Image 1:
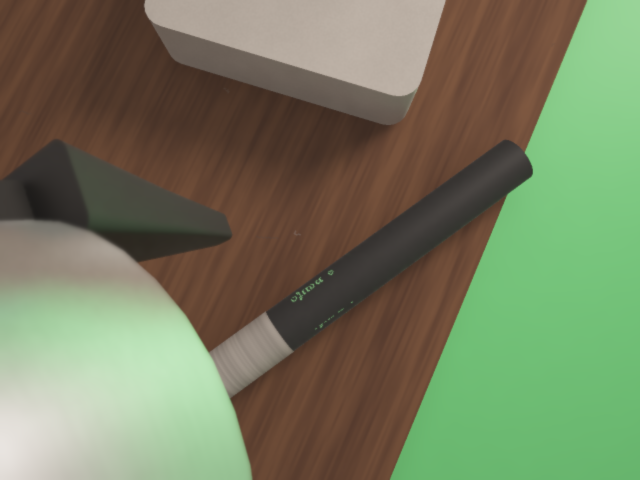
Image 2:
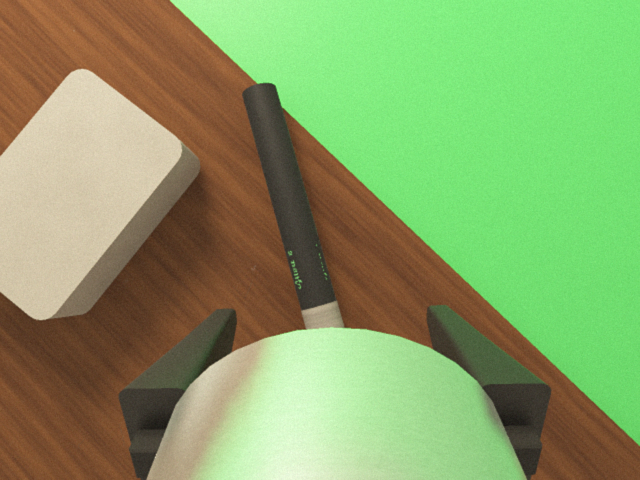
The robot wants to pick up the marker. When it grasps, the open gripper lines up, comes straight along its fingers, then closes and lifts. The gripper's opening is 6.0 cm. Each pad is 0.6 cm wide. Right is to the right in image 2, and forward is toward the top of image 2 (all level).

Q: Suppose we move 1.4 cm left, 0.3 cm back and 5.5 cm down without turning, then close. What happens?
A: It's held firmly, and lifts cleanly.

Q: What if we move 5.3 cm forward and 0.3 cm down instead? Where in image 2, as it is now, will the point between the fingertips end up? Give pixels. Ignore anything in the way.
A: (330, 153)

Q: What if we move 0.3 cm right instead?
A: (339, 314)
